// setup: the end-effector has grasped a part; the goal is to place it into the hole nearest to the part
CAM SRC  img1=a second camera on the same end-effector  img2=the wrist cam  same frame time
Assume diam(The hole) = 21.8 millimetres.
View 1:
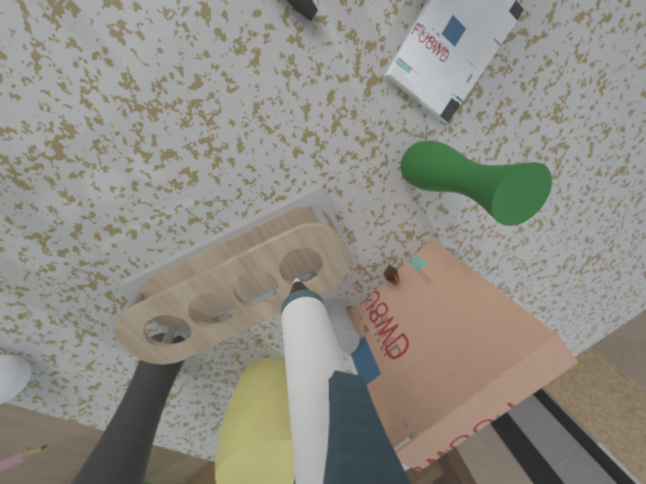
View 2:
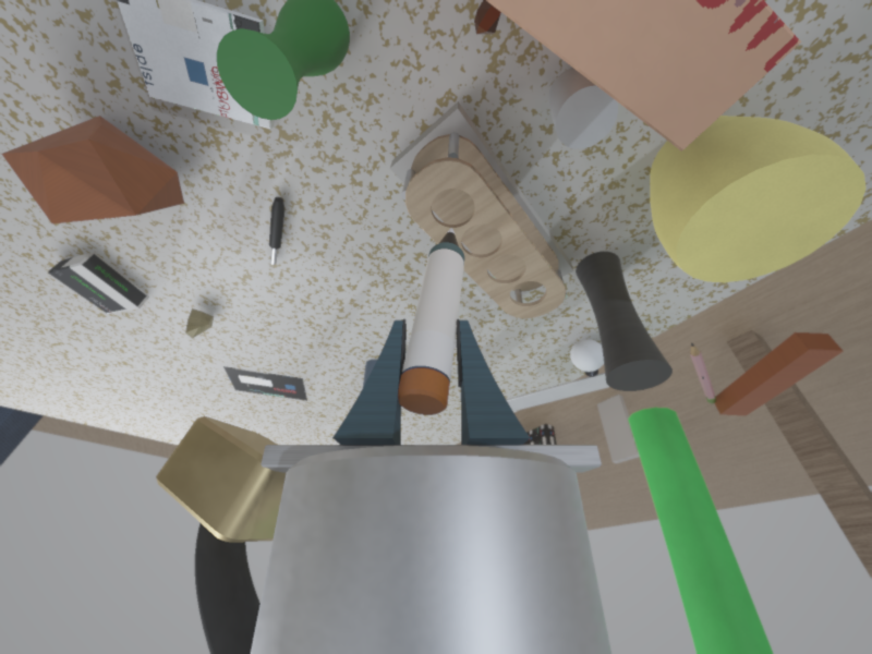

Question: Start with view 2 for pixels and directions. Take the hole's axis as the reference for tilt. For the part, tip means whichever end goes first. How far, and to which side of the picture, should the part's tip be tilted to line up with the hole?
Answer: 4° to the left
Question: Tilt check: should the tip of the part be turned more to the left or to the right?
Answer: left
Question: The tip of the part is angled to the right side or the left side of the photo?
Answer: It is angled to the right side.
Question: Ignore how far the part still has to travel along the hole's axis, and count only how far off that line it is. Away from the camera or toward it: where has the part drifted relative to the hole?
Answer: Away from it
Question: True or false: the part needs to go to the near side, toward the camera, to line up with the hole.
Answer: True
